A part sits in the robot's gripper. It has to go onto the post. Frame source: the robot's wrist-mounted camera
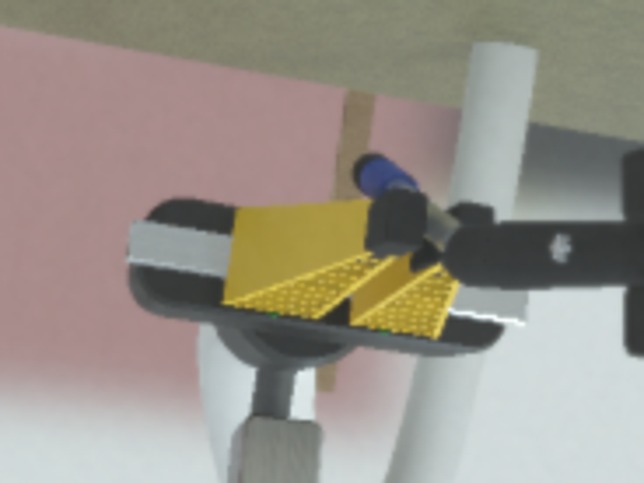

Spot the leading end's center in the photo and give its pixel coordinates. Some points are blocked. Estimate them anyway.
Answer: x=474, y=255
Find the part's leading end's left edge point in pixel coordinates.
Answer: x=443, y=257
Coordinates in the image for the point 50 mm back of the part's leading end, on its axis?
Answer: x=581, y=254
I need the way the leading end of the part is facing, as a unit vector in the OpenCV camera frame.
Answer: [-0.23, 0.01, 0.97]
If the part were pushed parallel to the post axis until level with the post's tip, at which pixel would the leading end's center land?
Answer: x=458, y=243
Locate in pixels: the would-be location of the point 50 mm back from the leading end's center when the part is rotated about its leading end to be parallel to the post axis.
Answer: x=577, y=339
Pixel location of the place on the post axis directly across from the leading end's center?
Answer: x=474, y=255
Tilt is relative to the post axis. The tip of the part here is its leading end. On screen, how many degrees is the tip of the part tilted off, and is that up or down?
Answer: 15°, down
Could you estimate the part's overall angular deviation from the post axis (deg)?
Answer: 15°
